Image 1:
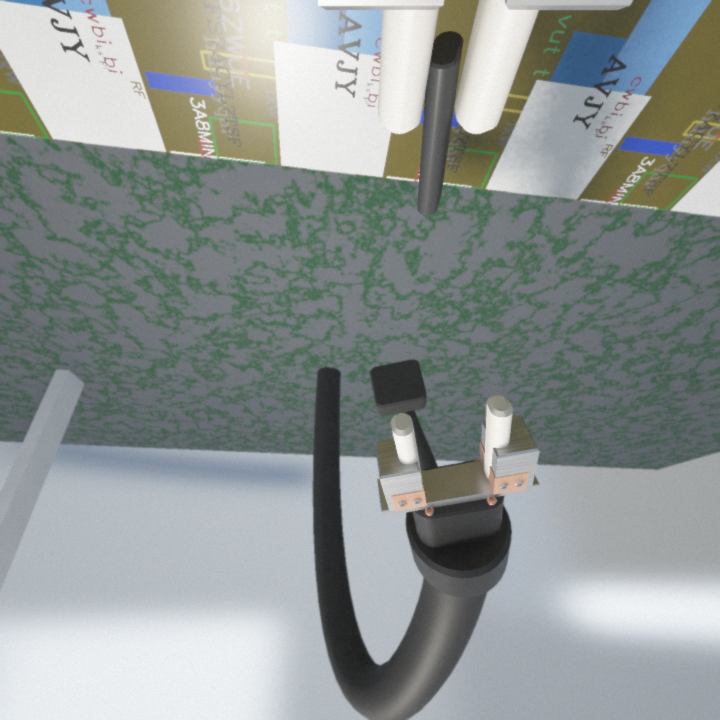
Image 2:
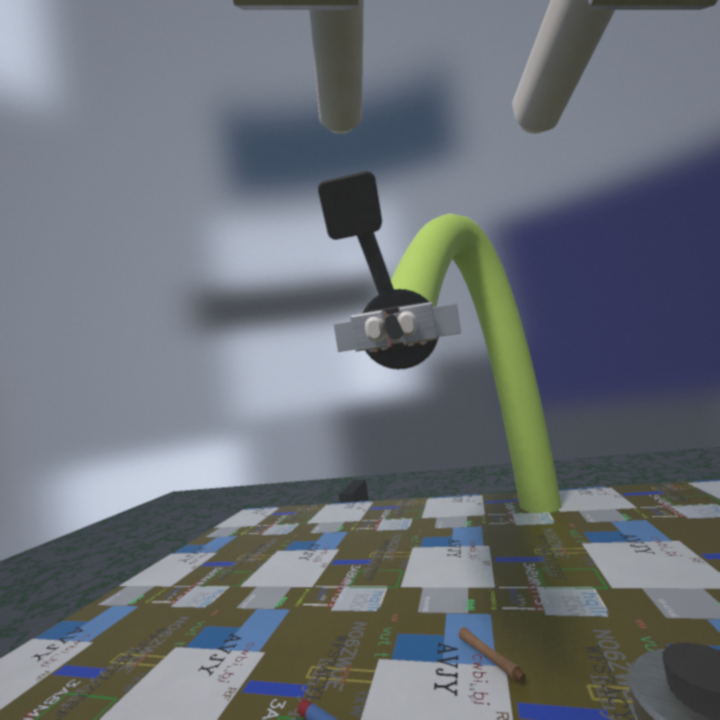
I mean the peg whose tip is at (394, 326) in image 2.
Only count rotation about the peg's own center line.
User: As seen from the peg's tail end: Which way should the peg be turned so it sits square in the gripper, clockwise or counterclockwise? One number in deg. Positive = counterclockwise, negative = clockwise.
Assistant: +16
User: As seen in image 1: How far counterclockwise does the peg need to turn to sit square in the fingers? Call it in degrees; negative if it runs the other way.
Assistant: +16
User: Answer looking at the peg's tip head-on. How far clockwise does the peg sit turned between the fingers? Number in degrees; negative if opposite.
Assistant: -16
